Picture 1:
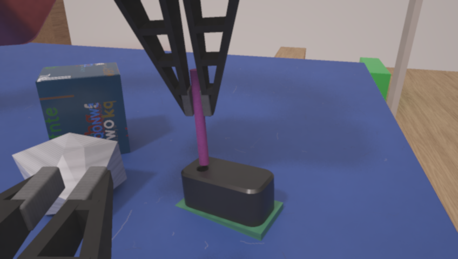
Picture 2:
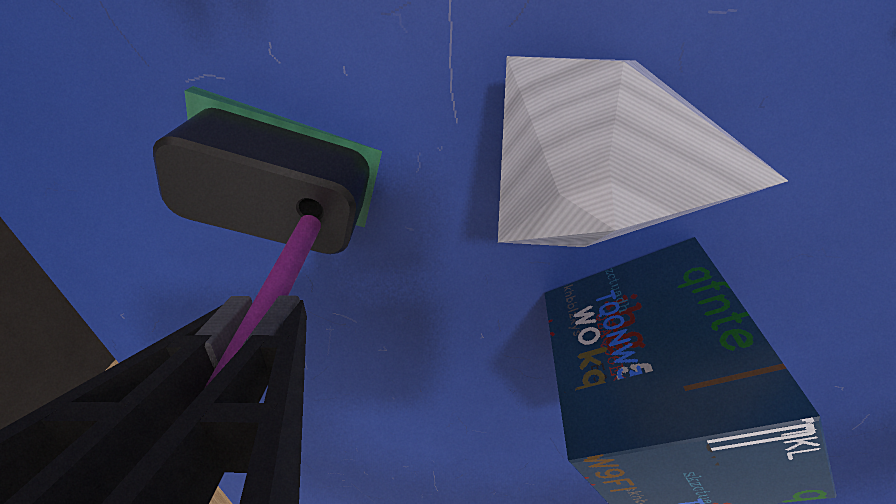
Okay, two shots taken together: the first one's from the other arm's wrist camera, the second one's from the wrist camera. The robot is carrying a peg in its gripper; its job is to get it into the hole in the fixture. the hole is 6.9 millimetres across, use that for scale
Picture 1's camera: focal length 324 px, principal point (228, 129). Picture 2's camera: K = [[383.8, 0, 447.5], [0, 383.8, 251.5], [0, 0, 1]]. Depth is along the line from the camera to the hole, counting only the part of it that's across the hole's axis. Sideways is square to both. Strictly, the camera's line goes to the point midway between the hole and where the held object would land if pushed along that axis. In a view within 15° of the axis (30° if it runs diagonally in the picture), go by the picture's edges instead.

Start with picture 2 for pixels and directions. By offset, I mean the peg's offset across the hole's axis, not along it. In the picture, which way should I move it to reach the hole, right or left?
left
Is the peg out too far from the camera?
Yes
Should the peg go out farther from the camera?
No
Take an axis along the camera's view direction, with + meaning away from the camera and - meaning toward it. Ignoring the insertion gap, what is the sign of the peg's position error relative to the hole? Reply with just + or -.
+
